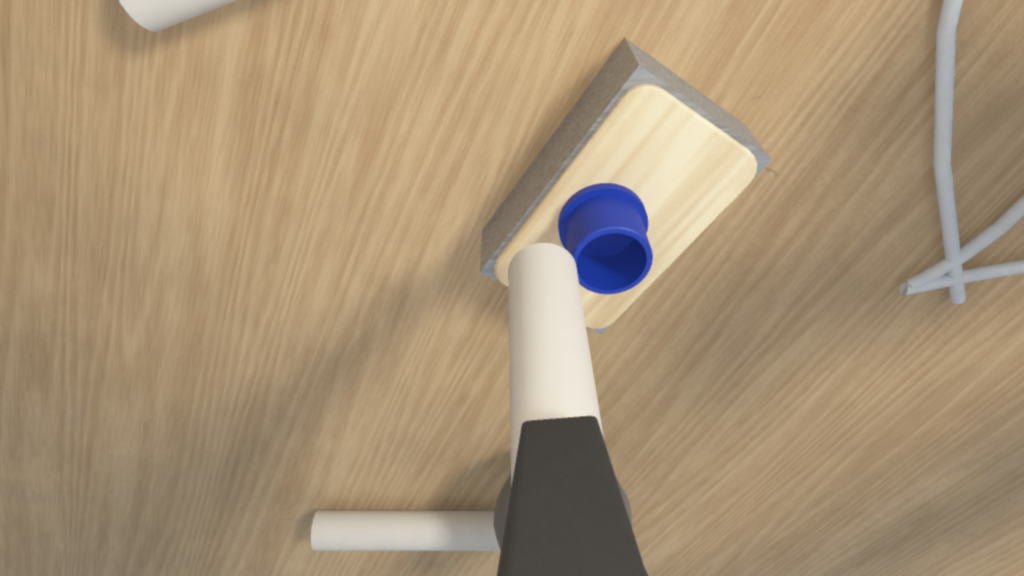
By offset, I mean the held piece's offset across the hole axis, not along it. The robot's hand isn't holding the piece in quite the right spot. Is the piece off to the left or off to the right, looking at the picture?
It's off to the left.
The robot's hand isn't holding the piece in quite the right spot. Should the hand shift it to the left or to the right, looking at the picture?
It should shift it to the right.
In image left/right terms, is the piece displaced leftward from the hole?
Yes
